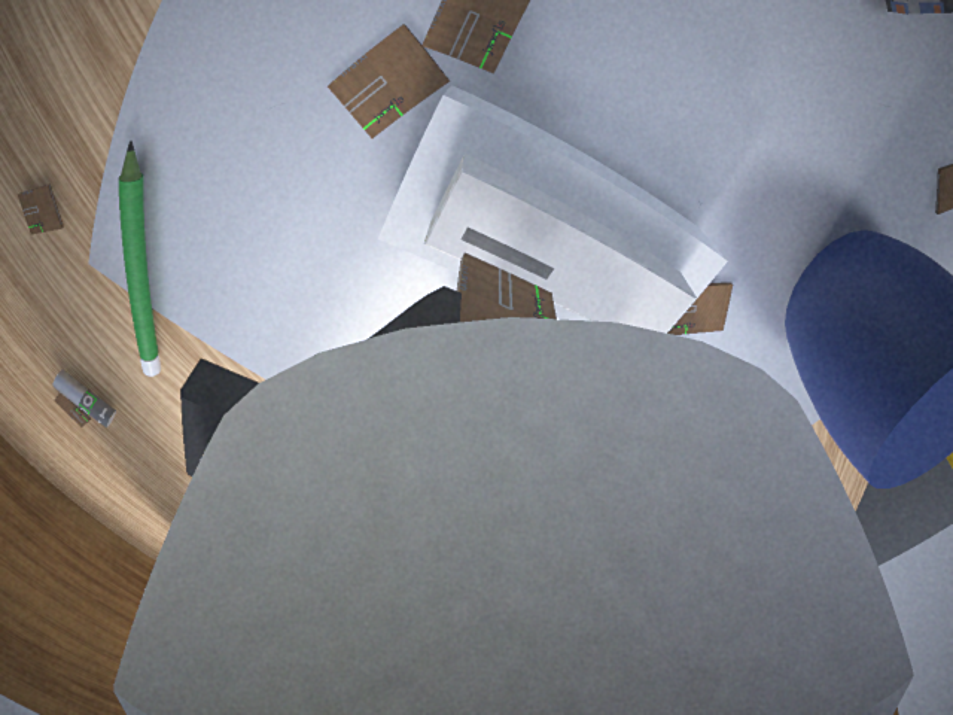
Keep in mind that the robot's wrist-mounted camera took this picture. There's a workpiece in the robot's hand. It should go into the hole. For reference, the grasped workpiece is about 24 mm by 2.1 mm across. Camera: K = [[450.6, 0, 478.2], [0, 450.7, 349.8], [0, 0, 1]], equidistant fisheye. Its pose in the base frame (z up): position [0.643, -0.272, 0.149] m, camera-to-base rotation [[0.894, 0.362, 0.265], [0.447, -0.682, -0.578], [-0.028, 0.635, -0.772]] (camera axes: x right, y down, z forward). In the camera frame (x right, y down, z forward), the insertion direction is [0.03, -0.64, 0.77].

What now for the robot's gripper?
It's lined up and straight, so guide it straight in.
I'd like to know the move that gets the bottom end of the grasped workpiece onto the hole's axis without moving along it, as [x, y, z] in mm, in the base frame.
[0.6, 0.2, 0.0]
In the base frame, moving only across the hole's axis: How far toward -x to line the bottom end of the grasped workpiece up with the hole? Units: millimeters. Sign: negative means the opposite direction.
-0.6
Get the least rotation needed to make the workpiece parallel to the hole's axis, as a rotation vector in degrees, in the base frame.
[0, 0, 0]
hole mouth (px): (508, 253)
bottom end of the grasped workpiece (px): (507, 275)
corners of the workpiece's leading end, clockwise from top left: (464, 251), (551, 292), (547, 298), (460, 258)
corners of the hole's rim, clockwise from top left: (467, 226), (554, 268), (546, 280), (460, 239)
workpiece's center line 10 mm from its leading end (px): (508, 298)
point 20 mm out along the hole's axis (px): (511, 294)
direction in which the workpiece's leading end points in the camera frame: [0.03, -0.64, 0.77]
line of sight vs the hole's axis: 27 degrees
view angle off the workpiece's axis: 30 degrees
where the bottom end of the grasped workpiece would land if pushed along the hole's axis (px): (506, 253)
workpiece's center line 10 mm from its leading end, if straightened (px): (508, 297)
